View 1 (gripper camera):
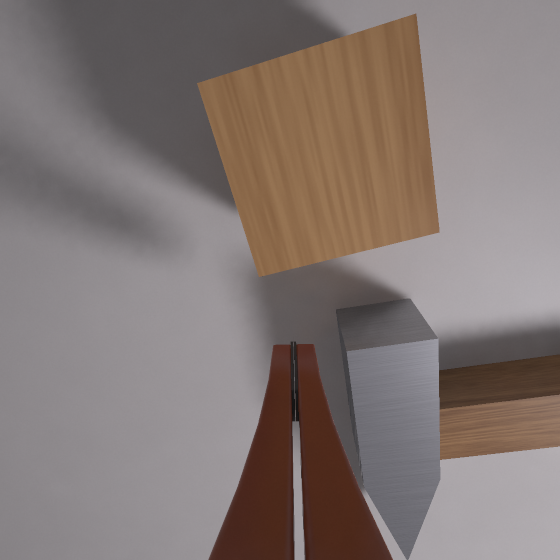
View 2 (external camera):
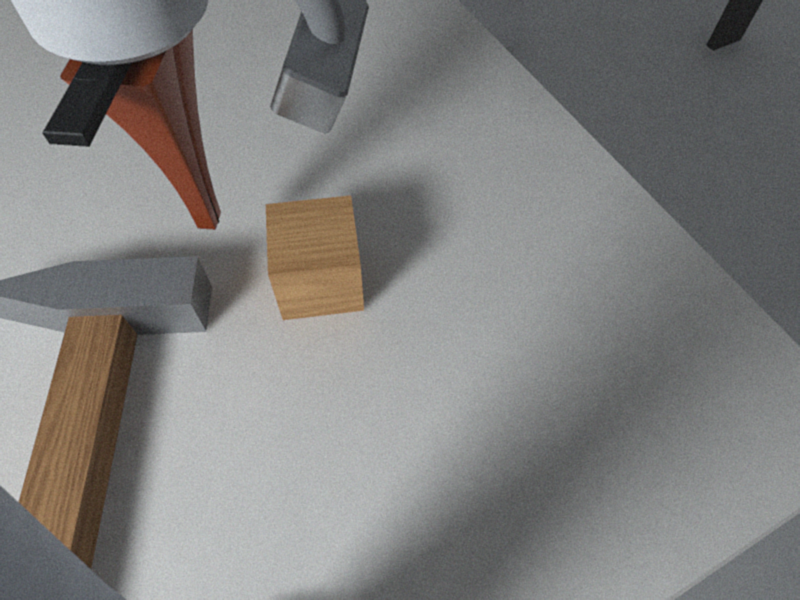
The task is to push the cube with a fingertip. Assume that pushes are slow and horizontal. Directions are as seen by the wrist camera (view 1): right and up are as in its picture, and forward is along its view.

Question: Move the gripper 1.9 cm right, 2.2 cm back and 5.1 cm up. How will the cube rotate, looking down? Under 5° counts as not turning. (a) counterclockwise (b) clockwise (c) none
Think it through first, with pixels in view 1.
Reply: The push goes from (293, 355) to (367, 181).
In view 1, it goes mostly up.
The center of mass is at (318, 154). Projected to the push's height, it's at (323, 159).
The push's line passes right of the center of mass.
Pushing up, right of the center of mass, turns it counterclockwise.
Answer: a
